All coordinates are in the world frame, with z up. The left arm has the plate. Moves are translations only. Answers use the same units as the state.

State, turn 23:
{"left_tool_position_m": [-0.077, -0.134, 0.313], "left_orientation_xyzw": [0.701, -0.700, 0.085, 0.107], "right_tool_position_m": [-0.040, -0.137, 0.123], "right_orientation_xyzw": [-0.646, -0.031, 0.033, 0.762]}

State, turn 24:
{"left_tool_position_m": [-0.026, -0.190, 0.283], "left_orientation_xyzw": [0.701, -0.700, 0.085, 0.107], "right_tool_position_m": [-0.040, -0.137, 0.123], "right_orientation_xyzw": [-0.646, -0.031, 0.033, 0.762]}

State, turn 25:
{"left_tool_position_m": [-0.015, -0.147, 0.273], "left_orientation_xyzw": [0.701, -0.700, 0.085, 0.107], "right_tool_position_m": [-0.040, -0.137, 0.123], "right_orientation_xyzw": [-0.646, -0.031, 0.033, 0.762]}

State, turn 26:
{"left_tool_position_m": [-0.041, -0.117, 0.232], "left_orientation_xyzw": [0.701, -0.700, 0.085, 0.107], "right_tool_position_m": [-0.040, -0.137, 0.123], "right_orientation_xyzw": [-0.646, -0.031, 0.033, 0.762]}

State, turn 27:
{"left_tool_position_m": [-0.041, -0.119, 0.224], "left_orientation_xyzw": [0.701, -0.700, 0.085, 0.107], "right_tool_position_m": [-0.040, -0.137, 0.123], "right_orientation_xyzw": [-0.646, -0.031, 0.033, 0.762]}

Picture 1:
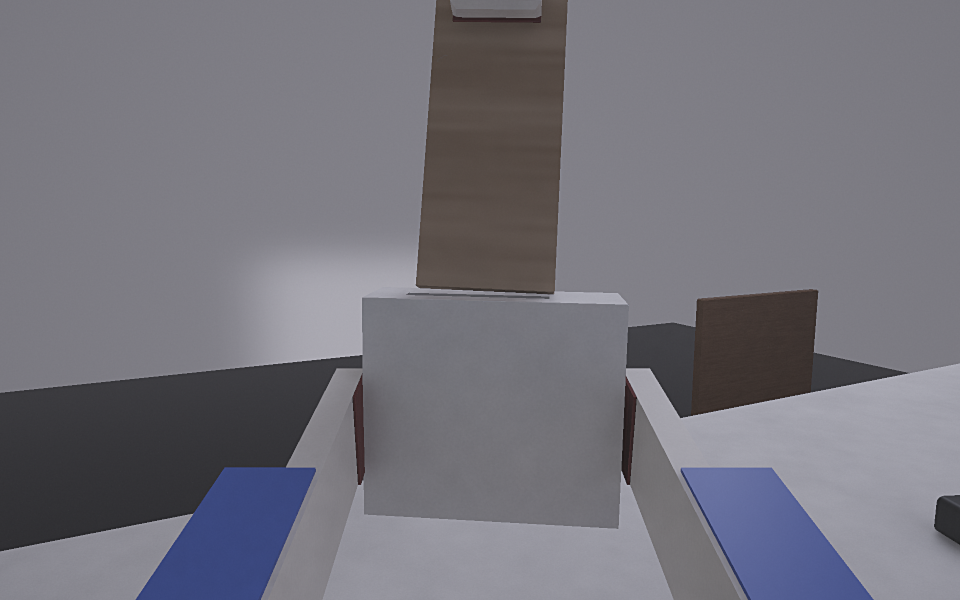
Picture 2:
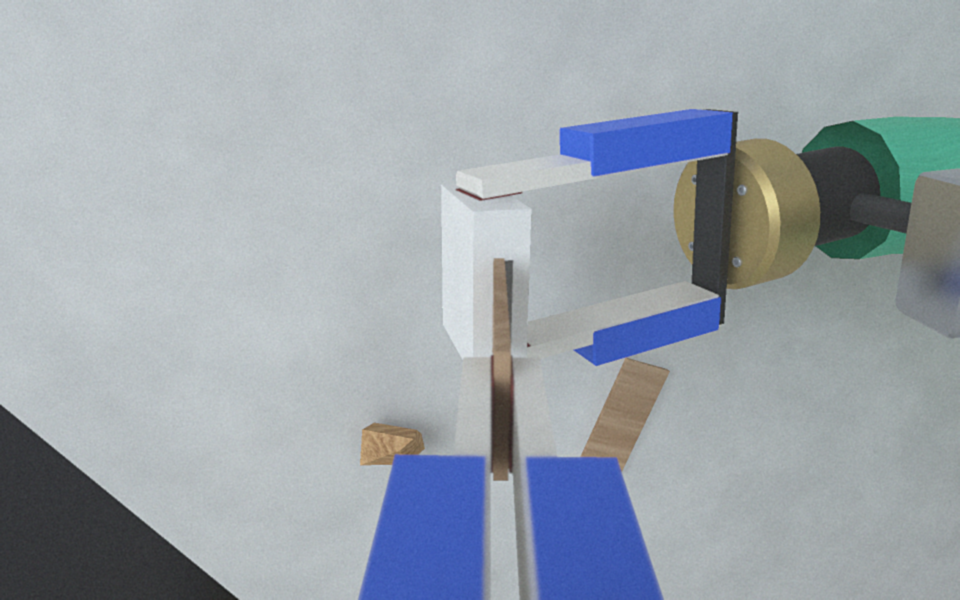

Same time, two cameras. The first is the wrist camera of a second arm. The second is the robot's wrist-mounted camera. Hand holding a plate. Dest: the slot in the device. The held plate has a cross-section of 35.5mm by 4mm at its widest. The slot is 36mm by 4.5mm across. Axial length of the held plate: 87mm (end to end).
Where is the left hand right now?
[-0.041, -0.119, 0.224]
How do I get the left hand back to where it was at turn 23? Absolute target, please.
[-0.077, -0.134, 0.313]
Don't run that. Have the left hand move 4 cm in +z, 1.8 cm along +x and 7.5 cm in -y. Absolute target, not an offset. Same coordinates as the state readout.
[-0.023, -0.194, 0.264]
